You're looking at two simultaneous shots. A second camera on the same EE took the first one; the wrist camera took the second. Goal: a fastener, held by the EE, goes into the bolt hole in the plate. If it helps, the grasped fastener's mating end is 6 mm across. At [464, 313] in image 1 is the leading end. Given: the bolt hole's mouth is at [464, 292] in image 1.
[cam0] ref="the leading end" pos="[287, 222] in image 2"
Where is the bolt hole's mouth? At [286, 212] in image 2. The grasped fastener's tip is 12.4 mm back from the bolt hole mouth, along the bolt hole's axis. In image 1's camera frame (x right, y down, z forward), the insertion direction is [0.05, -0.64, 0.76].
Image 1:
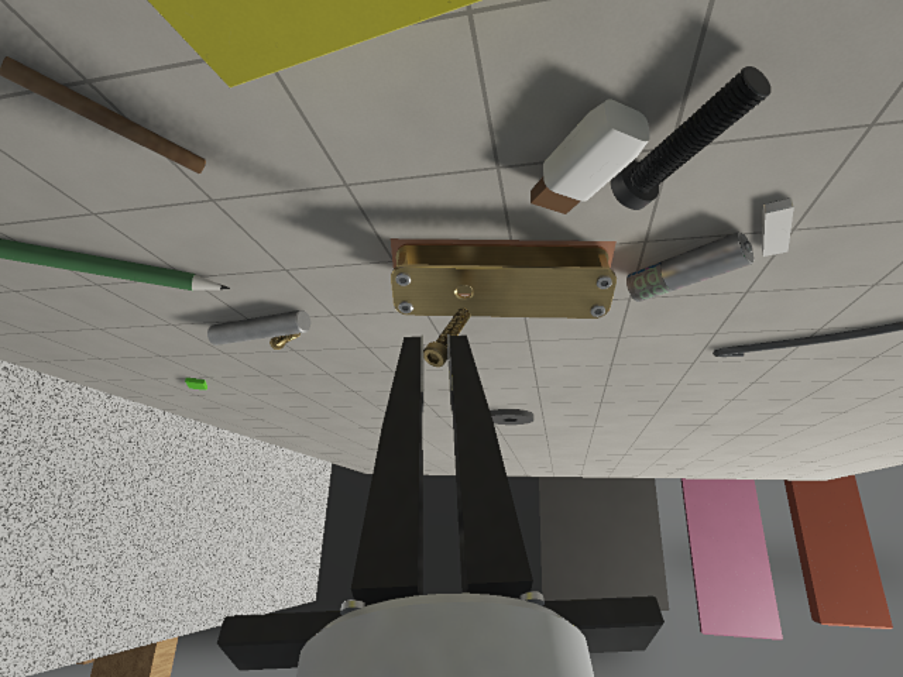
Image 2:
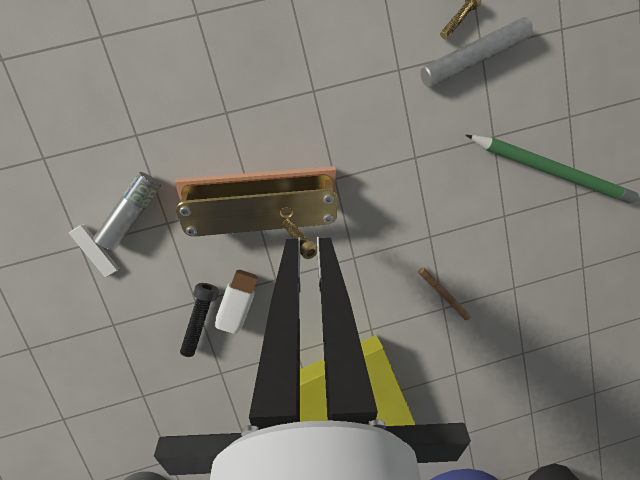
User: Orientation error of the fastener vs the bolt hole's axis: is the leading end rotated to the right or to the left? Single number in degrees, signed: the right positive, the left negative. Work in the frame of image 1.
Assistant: +21

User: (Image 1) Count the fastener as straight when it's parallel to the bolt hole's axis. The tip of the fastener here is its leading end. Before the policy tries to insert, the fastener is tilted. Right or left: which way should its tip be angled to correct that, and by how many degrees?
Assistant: Left, 21 degrees

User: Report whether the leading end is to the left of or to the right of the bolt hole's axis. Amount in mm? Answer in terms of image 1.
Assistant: right, 0.3 mm

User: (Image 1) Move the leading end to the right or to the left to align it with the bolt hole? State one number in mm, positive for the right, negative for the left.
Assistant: -0.3

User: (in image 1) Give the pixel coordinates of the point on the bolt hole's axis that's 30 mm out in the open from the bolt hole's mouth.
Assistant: [462, 338]

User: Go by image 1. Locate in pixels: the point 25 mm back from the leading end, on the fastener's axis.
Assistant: [437, 351]

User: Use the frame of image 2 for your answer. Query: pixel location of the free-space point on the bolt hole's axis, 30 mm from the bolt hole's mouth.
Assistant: [289, 245]

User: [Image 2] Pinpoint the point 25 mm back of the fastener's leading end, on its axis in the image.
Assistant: [307, 248]

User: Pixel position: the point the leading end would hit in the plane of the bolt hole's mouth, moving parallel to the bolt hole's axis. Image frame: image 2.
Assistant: [285, 210]

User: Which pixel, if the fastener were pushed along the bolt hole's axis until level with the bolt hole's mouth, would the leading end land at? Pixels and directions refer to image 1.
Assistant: [464, 295]
